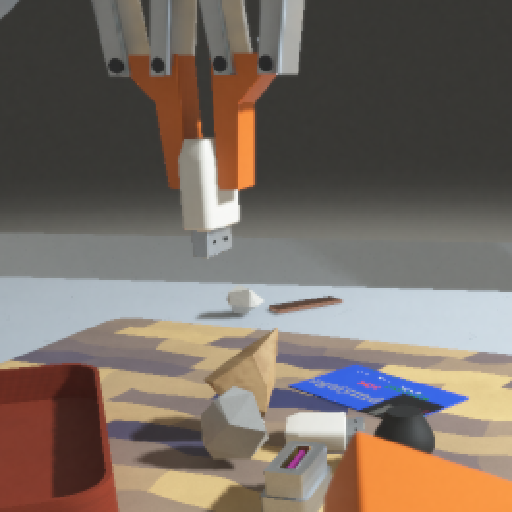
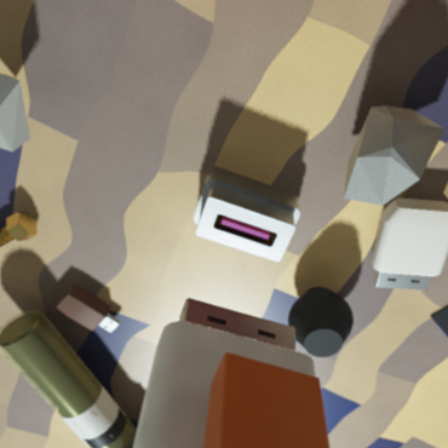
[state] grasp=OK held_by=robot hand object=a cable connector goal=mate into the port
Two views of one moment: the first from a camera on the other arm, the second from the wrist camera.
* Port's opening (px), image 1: (295,457)
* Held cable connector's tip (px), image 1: (213,252)
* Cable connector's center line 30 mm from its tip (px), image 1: (208,160)
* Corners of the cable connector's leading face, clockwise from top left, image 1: (192,257), (218,247), (232,248), (208,257)
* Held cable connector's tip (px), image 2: (237,322)
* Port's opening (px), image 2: (245,230)
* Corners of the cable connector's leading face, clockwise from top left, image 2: (186,295), (296,326), (284,346), (178,317)
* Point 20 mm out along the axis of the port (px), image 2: (242,263)
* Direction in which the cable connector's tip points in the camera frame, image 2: [-0.01, -0.62, 0.78]
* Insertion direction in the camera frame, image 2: [0.01, -0.60, 0.80]
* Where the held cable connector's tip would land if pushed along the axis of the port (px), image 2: (251,159)
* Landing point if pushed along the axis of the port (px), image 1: (229,457)
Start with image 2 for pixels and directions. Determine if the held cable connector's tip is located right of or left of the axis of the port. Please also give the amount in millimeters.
0 mm
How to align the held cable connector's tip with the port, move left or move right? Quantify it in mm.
0 mm
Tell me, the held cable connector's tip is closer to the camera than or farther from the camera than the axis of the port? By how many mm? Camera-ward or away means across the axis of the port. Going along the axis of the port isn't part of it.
Closer, 26 mm
